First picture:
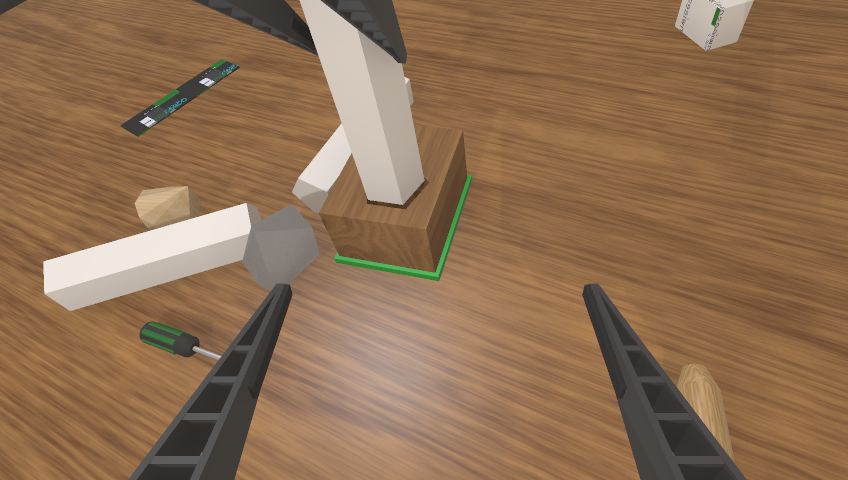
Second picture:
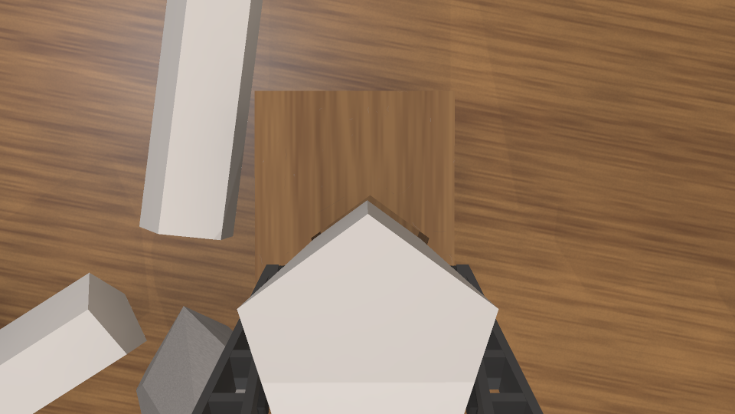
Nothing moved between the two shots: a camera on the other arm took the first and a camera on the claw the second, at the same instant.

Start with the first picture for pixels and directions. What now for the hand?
It's lined up and straight, so push it straight in.
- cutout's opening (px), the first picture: x=395, y=185
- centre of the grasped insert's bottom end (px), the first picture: x=393, y=183
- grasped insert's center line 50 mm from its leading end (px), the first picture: x=376, y=120
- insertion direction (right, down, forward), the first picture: [0.12, 0.60, 0.79]
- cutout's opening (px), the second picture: x=370, y=257
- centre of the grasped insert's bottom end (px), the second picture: x=367, y=256
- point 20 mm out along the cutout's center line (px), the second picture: x=370, y=263
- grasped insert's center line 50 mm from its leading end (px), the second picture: x=367, y=274
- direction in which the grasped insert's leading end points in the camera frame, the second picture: [0.00, -0.02, 1.00]
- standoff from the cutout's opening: 1 mm
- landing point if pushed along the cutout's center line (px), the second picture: x=367, y=256
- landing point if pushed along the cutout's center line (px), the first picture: x=394, y=185
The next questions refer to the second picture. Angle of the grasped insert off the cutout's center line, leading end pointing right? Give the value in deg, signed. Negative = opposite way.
-0.1
